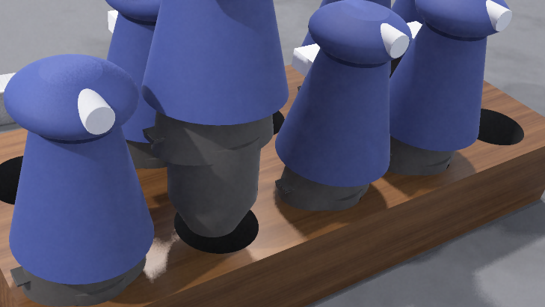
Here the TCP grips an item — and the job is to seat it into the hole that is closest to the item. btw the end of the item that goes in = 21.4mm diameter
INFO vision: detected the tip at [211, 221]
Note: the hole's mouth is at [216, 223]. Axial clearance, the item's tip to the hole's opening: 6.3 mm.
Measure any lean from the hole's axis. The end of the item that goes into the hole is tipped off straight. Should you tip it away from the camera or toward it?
away
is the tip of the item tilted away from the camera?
no
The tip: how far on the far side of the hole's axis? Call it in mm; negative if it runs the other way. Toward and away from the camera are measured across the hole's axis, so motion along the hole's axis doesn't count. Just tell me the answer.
-6.3
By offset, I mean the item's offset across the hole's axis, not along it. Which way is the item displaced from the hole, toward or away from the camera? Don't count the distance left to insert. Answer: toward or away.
toward
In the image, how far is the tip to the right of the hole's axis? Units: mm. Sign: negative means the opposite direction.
-1.2
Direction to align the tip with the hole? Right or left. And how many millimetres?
right, 1.2 mm
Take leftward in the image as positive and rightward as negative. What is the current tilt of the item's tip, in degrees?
-3°
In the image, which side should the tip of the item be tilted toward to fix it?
Left
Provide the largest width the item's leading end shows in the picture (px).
50 px
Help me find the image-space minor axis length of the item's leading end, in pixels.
31 px
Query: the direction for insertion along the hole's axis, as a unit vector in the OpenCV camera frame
[-0.09, 0.76, 0.64]
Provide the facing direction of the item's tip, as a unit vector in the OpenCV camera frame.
[-0.04, 0.81, 0.59]
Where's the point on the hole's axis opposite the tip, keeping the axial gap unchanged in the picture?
[218, 205]
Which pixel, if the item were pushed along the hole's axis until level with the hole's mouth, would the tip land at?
[210, 239]
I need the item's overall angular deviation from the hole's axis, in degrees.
5 degrees
